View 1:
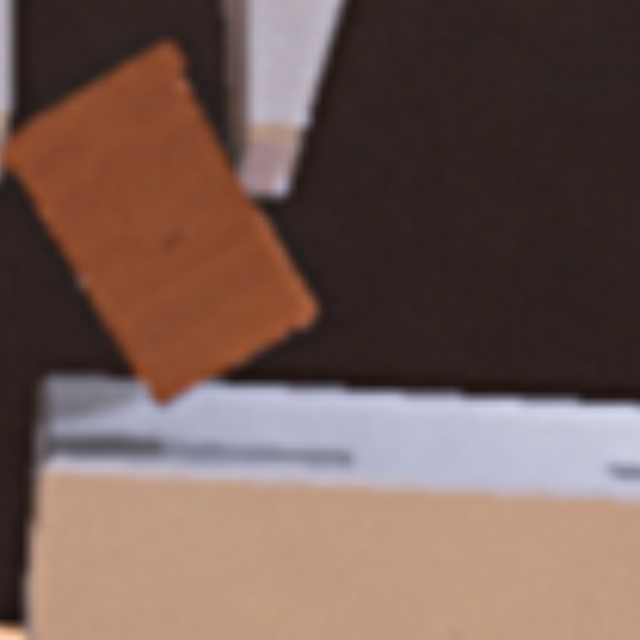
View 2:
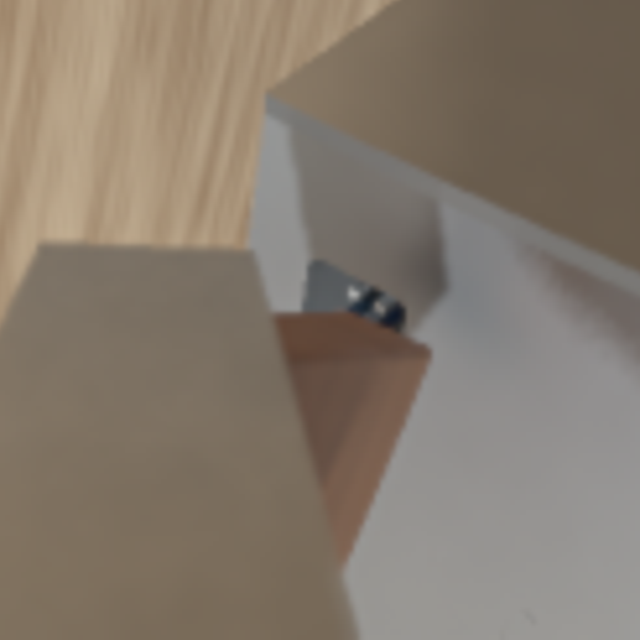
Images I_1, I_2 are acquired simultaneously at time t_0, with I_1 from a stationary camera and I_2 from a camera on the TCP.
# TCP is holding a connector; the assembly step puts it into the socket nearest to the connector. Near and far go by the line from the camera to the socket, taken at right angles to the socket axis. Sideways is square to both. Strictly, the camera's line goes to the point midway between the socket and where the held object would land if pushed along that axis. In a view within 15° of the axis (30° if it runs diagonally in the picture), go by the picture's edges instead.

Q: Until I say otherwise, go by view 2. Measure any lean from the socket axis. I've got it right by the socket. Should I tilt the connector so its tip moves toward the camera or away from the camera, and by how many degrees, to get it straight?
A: Tip toward the camera, 30.3°
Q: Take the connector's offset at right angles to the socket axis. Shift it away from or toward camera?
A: Away
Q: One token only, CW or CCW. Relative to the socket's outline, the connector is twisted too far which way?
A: CCW
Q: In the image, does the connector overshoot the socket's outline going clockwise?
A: No.
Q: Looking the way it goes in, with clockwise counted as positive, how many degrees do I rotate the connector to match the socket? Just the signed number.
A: +4.3
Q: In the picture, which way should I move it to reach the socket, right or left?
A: left
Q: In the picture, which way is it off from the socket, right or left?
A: right
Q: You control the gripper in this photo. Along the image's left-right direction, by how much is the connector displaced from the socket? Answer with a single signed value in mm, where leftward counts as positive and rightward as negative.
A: -3.3 mm
